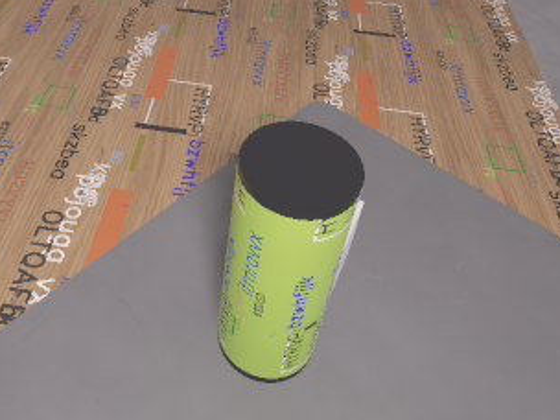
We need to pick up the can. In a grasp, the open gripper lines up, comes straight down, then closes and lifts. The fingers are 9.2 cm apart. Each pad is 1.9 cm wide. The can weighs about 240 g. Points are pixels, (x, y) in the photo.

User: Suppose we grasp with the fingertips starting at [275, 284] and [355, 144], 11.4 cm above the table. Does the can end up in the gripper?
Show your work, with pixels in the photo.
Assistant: Way in: clear.
The fingers overlap it by 2.0 cm from their tips.
Width at the pads: 5.2 cm
Once gripped, the pads press on it about 5° from head-on.
Weight: about 240 g
Center of mass: [280, 260], 1.2 cm horizontally from the middle of where it's gripped
The pads can hold that.
Answer: Yes
